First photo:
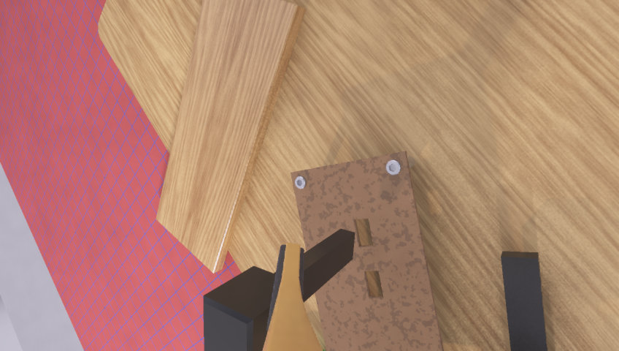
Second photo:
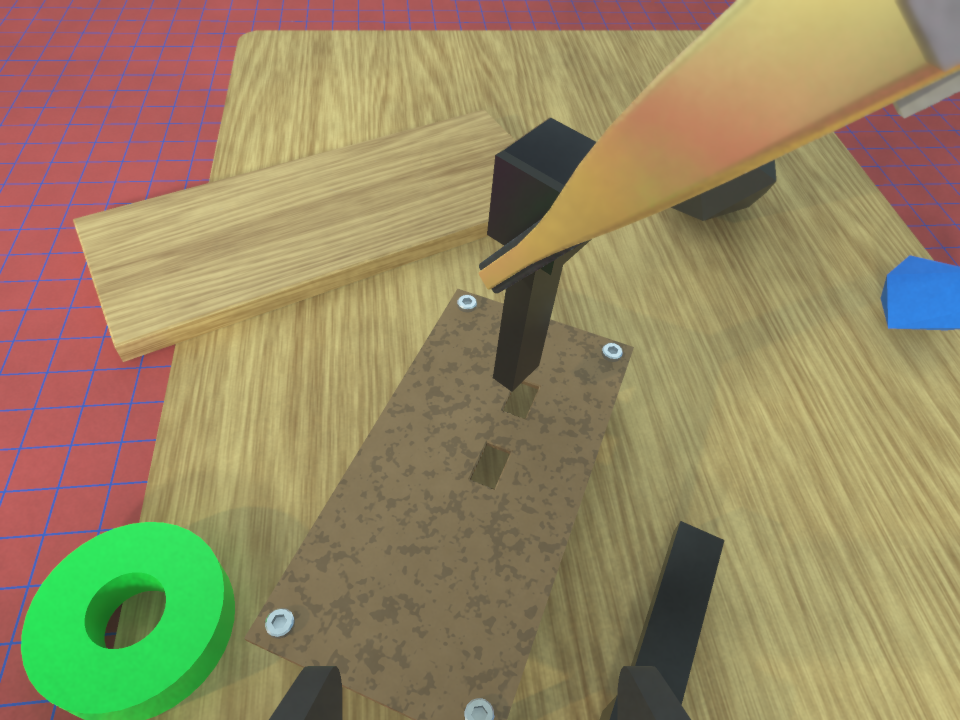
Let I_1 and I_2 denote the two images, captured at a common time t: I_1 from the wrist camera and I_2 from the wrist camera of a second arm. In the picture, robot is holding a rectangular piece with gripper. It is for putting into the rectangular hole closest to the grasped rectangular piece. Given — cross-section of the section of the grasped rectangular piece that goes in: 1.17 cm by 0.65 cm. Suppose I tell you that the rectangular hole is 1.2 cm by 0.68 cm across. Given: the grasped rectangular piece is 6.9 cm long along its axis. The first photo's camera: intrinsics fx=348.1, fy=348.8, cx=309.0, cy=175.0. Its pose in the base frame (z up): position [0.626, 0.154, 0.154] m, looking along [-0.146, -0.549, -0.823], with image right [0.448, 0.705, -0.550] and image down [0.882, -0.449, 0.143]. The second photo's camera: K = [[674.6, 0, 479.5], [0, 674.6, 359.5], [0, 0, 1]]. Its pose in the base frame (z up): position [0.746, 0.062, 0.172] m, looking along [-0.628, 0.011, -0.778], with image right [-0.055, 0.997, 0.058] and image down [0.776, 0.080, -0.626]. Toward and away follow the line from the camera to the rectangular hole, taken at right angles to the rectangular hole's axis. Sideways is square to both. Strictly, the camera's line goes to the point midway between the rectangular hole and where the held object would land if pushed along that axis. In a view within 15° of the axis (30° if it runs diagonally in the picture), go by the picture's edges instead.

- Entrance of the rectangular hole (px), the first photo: (363, 232)
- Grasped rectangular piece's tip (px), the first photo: (346, 243)
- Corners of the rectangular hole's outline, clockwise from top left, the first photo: (354, 219), (368, 218), (373, 246), (359, 246)
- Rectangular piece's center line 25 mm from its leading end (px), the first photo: (315, 267)
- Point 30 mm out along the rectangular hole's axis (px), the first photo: (328, 255)
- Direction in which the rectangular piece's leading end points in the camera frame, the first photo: [0.52, -0.17, 0.84]
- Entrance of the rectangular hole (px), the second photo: (521, 397)
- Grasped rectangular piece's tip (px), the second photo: (516, 371)
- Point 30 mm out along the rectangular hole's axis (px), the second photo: (534, 326)
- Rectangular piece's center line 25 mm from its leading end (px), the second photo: (528, 309)
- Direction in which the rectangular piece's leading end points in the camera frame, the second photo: [-0.07, 0.59, 0.80]
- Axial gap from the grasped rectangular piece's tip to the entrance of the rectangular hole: 11.9 mm
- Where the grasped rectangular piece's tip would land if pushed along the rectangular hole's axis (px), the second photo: (511, 397)
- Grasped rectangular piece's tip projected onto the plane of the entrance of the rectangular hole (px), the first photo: (359, 235)
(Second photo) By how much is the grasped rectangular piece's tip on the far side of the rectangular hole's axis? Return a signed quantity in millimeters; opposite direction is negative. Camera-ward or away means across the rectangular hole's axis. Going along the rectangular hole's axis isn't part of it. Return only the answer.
-0.6
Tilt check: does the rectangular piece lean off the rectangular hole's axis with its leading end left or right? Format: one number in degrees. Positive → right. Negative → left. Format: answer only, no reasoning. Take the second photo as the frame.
-1
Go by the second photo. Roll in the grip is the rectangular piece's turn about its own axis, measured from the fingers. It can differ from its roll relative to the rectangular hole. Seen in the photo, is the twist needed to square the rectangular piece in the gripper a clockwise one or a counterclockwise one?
It's a clockwise twist.
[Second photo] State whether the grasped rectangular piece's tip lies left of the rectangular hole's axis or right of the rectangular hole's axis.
Left
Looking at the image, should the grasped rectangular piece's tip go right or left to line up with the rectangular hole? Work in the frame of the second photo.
Right
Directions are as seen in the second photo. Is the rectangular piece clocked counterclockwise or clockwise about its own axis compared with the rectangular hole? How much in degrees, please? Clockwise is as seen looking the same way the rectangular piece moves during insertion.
Clockwise, 18°
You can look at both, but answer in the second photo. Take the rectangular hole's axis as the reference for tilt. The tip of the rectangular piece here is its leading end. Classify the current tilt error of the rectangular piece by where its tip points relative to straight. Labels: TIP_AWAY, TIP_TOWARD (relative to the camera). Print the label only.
TIP_AWAY
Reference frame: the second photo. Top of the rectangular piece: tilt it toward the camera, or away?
Away
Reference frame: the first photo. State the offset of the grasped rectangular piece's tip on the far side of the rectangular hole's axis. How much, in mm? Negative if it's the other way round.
2.6
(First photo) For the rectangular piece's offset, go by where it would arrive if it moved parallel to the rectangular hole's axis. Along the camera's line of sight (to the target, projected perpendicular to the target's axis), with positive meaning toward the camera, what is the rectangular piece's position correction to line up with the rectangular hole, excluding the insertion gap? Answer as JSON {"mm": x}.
{"mm": 2.6}
